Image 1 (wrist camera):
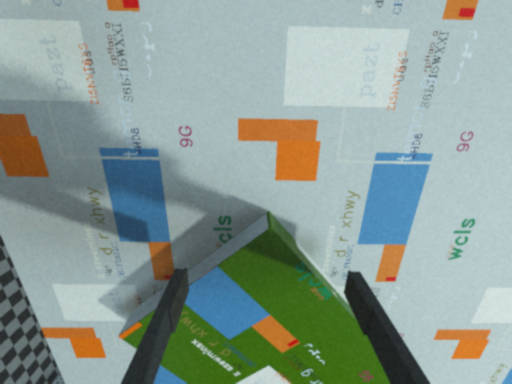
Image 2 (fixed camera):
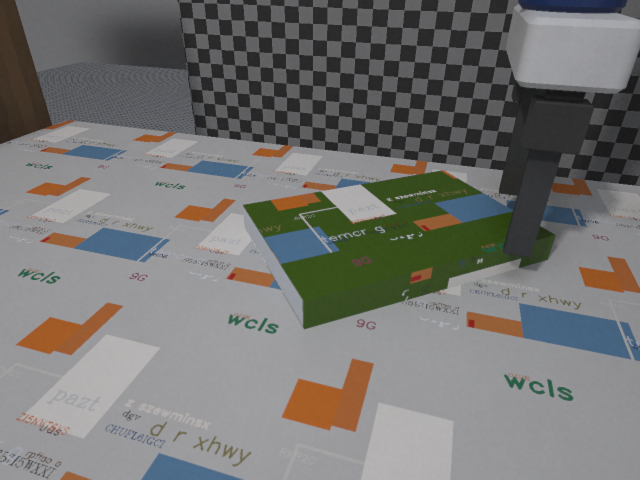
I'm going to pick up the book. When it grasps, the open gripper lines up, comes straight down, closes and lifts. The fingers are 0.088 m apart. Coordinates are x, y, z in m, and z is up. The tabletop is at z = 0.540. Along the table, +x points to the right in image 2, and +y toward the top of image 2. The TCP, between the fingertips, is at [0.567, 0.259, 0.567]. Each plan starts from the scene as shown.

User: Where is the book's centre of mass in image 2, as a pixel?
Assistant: [389, 231]

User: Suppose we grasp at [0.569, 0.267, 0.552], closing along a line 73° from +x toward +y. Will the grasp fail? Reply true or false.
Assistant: true

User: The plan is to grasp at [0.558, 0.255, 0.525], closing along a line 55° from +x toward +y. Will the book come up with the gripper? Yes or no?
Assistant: No
